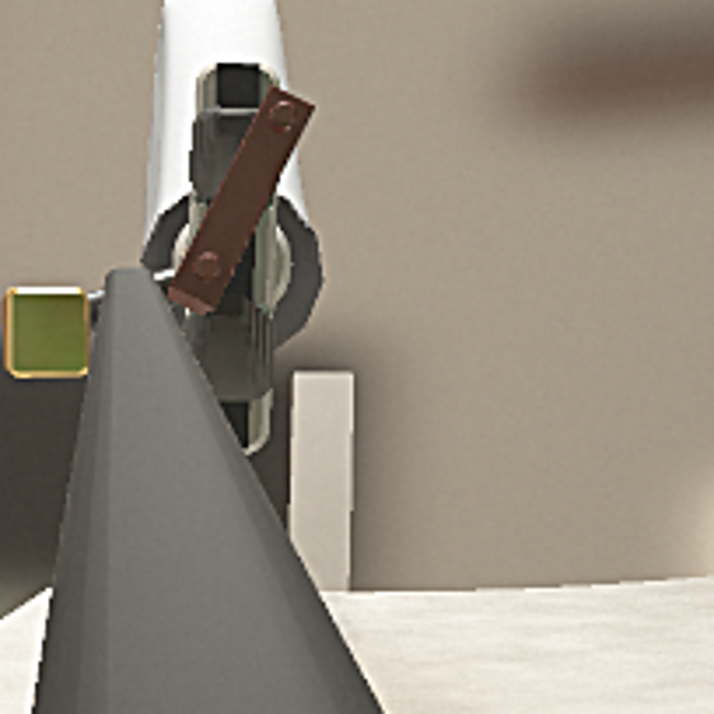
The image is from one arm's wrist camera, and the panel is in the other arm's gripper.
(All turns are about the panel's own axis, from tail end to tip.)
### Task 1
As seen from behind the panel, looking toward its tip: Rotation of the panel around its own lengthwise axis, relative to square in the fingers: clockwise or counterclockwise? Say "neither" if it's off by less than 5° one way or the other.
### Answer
counterclockwise

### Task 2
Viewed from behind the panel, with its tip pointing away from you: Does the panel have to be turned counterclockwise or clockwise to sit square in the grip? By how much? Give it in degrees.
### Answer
clockwise, 24°
